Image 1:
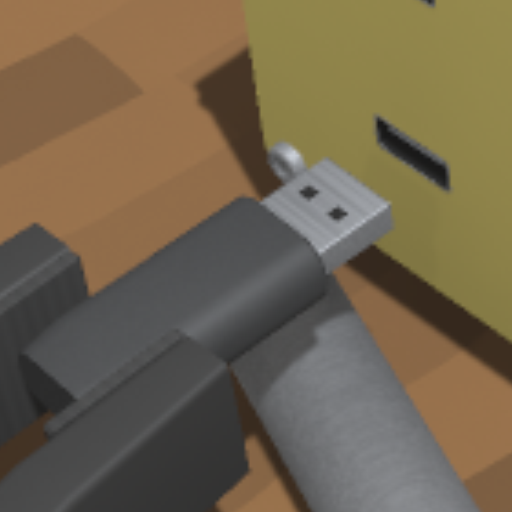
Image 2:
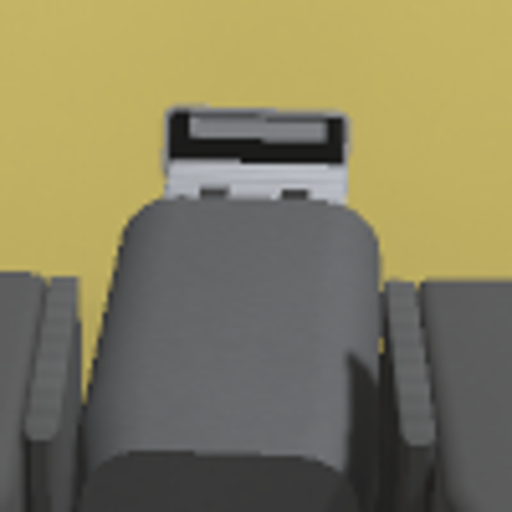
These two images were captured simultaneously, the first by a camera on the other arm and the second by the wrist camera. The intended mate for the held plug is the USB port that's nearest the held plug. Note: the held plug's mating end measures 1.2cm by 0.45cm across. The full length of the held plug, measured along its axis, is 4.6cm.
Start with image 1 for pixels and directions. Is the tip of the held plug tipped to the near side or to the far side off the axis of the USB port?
near side
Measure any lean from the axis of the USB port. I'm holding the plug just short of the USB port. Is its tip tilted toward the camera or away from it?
Toward the camera.
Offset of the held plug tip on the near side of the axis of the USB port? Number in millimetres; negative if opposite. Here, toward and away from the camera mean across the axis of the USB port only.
0.1
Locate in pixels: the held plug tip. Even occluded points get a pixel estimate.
(360, 192)
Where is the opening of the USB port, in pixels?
(412, 153)
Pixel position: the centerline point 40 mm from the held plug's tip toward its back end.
(98, 372)
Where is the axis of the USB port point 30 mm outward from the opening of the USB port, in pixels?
(231, 287)
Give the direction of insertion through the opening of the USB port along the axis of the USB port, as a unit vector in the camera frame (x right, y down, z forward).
[0.68, -0.54, 0.49]
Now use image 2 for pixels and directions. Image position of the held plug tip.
(257, 192)
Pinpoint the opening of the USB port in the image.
(256, 146)
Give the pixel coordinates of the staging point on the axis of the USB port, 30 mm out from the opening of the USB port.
(257, 323)
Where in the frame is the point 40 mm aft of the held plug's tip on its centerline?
(225, 472)
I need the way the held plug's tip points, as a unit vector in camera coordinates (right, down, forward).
[0.08, -0.45, 0.89]
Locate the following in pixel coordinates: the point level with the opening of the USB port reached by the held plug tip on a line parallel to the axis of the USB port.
(257, 145)
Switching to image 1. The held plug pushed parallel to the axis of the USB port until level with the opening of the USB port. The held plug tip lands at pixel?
(412, 153)
